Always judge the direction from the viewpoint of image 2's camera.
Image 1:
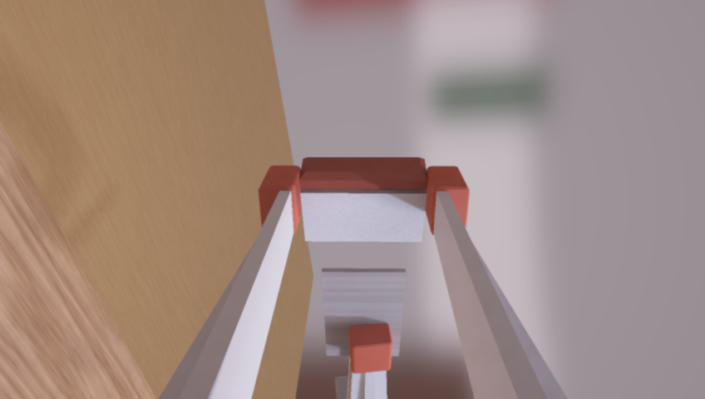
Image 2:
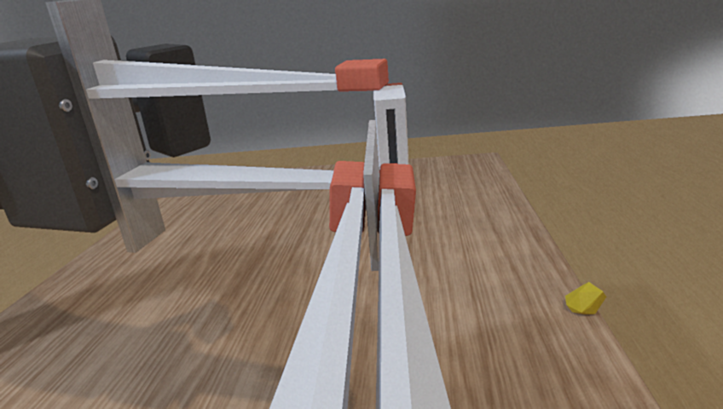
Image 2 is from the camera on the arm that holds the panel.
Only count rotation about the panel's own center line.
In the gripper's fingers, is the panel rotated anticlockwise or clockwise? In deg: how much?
Anticlockwise, 6°

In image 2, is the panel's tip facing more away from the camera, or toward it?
Away

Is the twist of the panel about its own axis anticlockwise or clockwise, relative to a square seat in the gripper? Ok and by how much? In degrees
Anticlockwise, 6°
